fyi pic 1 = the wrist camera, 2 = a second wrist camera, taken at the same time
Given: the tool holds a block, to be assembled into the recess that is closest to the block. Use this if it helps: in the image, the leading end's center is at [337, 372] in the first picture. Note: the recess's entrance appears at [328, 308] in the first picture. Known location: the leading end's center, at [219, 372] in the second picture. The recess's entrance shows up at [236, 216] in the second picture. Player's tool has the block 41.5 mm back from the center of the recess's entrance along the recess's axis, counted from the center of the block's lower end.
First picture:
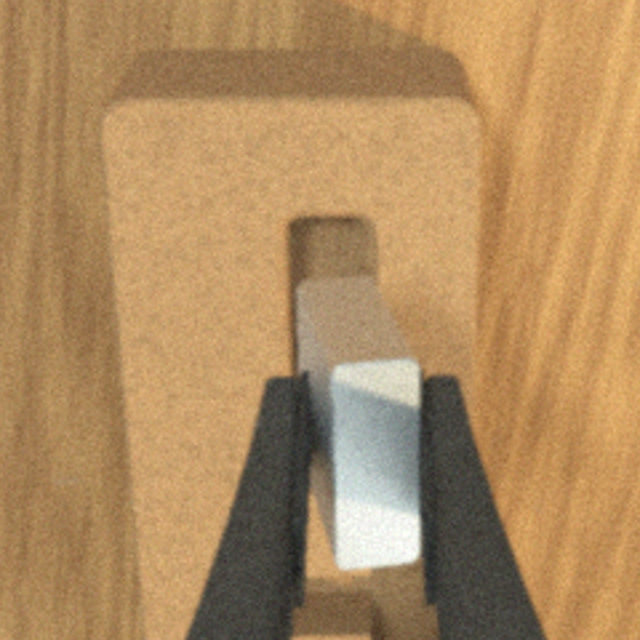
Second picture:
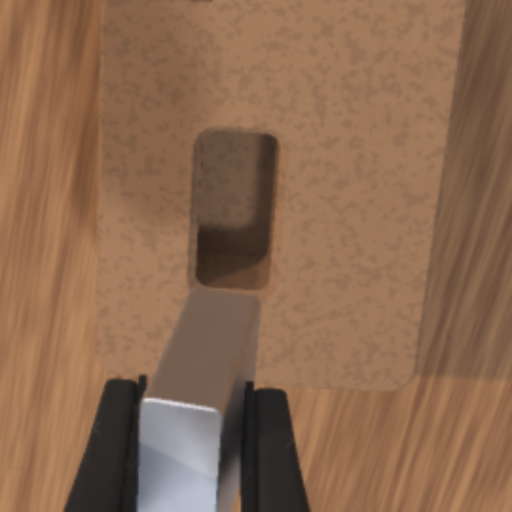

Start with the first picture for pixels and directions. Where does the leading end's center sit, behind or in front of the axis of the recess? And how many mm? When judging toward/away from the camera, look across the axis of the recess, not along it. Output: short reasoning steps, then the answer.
The first picture: leading end at [337, 372], recess at [328, 308]
The second picture: leading end at [219, 372], recess at [236, 216]
Let g be the gap along the axis, d the offset away from the first picture's camera, and s the offset to the right in the first picture
s ≈ 1.8 mm
In the first picture it looks 9.5 mm out along the axis: 0.39 g + 0.92 d - 0.01 s = 9.5
In the second picture it looks 24.9 mm out along the axis: 0.45 g - 0.89 d - 0.09 s = 24.9
Solving: g = 41.4 mm, d = -7.2 mm
Final answer: 7.2 mm in front

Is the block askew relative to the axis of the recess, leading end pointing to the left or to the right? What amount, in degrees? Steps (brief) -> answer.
Leading end at [337, 372]
30 mm back along its center line: [376, 465]
If it were straight, that would be at [335, 470]
The difference has a component of 40.4 px to the right
At about 7.63 px/mm, that's 40.4 / 7.63 = 5.3 mm
Its rear end leans asin(5.3 / 30) = 10° that way, so its leading end points to the left
Final answer: 10 degrees left

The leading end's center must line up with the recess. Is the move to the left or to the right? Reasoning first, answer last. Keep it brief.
Leading end at [337, 372], recess at [328, 308]
Gap along the axis ≈ 41.5 mm
Pushed straight in, it lands at [340, 271]
Its miss has a component of 10.6 px to the right
Scale that way ≈ 5.73 px/mm
Offset = 10.6 / 5.73 = 1.8 mm
Final answer: Left
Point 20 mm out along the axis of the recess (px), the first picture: [326, 355]
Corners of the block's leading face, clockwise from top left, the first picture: [295, 280], [375, 274], [376, 459], [301, 466]
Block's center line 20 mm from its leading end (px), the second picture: [193, 447]
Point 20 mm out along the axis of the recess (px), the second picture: [236, 268]
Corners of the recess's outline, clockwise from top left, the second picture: [202, 133], [281, 137], [268, 295], [194, 291]
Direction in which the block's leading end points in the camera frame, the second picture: [0.23, -0.41, 0.88]
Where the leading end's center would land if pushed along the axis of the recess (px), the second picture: [223, 249]
